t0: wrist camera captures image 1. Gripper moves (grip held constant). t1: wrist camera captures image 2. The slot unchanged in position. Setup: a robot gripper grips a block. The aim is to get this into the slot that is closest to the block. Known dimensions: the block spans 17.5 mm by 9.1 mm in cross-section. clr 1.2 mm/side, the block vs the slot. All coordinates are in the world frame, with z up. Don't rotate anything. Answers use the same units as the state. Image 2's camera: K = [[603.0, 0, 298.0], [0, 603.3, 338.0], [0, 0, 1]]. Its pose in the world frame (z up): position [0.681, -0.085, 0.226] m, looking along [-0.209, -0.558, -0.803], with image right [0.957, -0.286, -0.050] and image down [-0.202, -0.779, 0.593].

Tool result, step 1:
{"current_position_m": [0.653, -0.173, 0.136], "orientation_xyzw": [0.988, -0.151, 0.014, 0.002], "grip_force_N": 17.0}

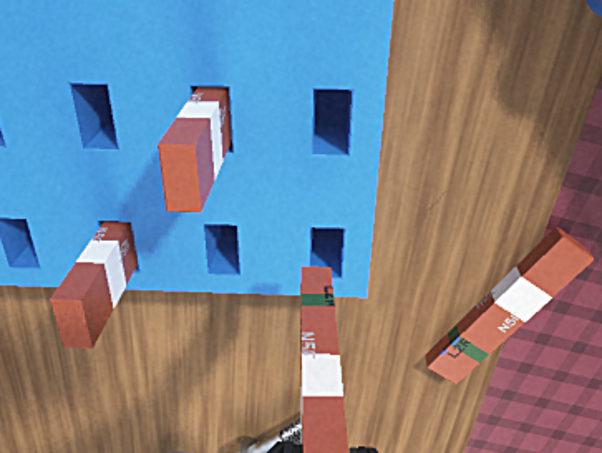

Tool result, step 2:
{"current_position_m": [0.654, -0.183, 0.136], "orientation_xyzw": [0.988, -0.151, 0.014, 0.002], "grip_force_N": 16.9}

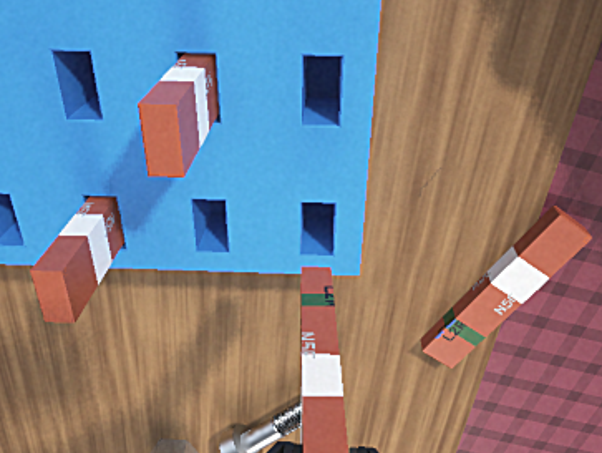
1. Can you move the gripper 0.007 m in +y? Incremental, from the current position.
[0.000, 0.007, 0.000]

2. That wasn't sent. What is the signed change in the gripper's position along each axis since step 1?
[0.001, -0.010, 0.000]
